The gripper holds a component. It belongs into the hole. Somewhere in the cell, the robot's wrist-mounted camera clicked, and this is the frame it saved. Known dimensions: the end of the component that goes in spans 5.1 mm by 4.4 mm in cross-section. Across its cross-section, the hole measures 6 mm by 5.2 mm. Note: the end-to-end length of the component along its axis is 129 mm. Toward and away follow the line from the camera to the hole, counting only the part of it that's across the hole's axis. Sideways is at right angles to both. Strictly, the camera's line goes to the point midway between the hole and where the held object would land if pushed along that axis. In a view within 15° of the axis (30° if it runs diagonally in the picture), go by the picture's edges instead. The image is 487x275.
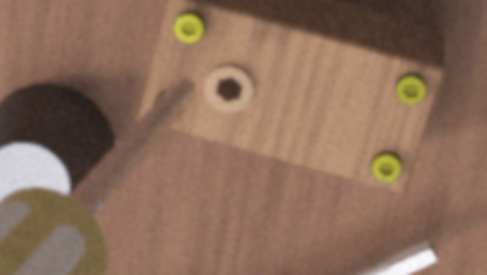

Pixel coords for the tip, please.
x=185, y=89

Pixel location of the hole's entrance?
x=229, y=89

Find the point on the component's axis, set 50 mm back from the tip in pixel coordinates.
x=88, y=198

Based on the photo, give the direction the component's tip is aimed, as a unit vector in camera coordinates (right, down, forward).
[0.20, -0.22, 0.96]

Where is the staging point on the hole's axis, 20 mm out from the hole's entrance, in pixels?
x=213, y=131

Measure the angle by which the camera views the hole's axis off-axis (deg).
25 deg

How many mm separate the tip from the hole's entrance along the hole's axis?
11 mm

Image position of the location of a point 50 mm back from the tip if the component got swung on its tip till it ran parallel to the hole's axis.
x=130, y=215

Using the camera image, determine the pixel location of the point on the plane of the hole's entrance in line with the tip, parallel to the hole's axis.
x=195, y=66

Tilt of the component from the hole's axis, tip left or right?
right

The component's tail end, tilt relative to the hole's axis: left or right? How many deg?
left, 8 deg

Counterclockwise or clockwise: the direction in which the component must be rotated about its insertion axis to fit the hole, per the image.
clockwise

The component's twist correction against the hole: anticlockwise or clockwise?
The twist correction is clockwise.

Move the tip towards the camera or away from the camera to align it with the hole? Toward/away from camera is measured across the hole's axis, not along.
away

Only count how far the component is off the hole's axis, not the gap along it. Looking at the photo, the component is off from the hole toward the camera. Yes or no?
Yes
